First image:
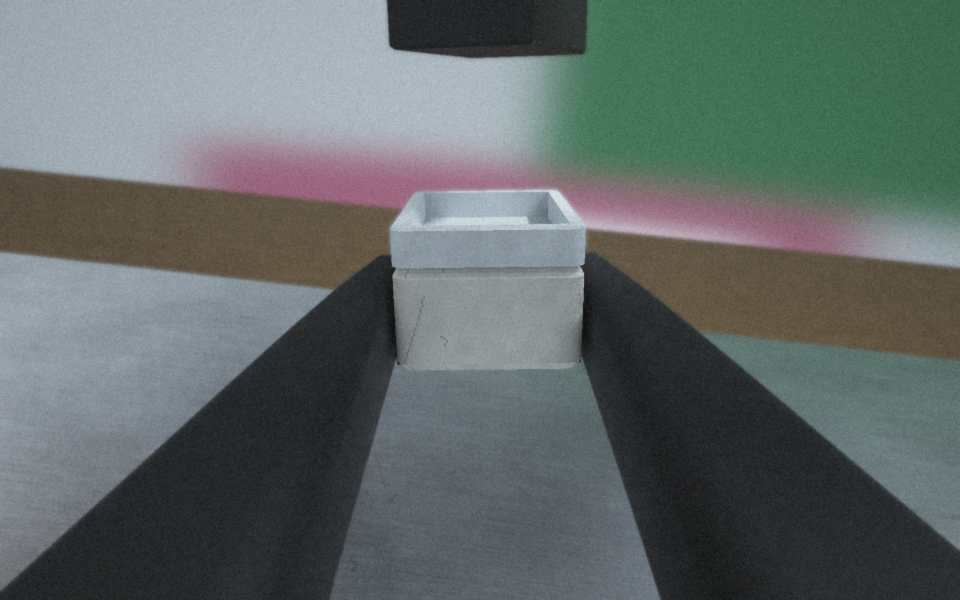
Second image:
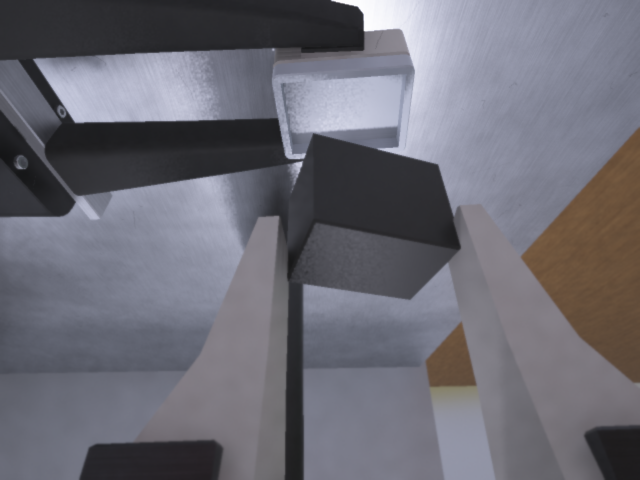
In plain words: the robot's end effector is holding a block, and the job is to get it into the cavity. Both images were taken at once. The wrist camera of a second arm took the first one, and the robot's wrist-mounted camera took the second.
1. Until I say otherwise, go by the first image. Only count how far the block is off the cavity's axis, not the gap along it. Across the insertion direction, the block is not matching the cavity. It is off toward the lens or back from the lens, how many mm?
Back from the lens, 2.9 mm.
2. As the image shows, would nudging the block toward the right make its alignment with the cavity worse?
Yes
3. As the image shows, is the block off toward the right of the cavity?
Yes
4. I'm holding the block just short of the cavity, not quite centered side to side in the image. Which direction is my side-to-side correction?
Leftward.
